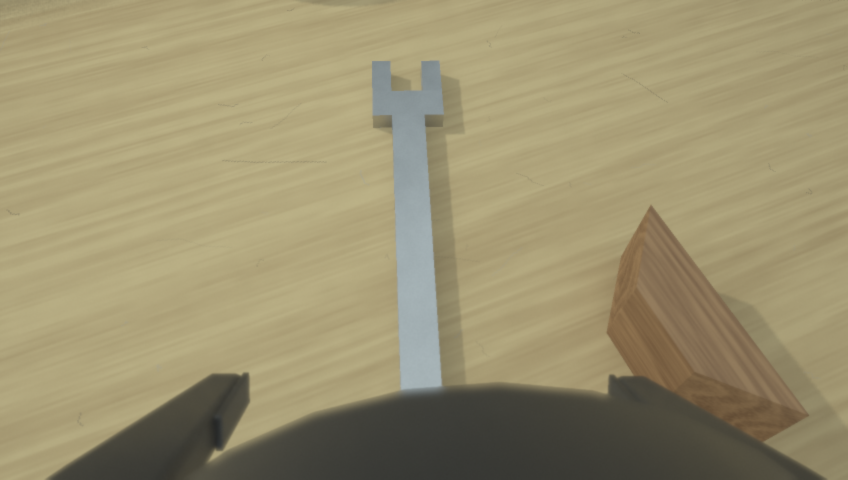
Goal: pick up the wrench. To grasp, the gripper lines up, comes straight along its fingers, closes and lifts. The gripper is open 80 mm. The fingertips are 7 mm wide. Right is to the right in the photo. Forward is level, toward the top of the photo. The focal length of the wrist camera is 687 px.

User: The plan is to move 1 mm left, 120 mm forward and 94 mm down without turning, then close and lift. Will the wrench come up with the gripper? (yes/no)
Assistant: yes

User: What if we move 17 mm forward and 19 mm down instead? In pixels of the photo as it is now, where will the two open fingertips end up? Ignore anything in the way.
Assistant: (271, 347) and (579, 350)

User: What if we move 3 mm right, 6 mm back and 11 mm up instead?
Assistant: (250, 398) and (639, 400)

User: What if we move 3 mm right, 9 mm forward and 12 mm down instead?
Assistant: (276, 366) and (601, 368)
